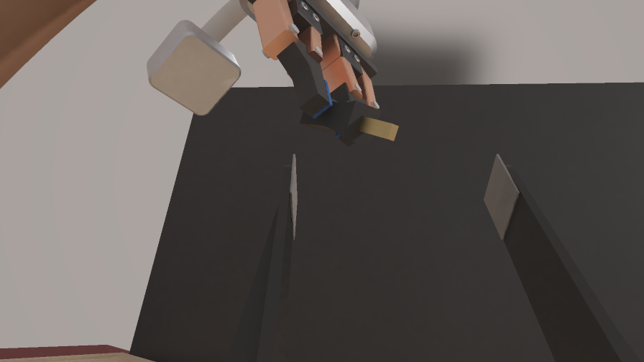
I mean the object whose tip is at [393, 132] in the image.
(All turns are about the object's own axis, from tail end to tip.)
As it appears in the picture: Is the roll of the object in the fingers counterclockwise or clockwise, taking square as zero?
Counterclockwise
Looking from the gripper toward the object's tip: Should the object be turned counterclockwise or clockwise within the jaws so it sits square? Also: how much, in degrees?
15.9 degrees counterclockwise
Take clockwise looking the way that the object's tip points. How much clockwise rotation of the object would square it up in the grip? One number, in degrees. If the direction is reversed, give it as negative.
-15.9
